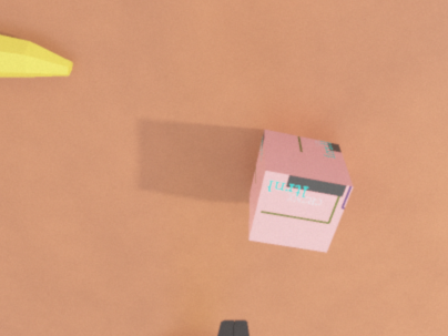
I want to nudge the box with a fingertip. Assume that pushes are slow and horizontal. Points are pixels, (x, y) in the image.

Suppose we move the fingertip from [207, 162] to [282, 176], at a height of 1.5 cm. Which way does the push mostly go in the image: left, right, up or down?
right

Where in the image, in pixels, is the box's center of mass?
[295, 190]

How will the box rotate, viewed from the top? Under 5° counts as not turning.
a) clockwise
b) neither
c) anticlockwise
b
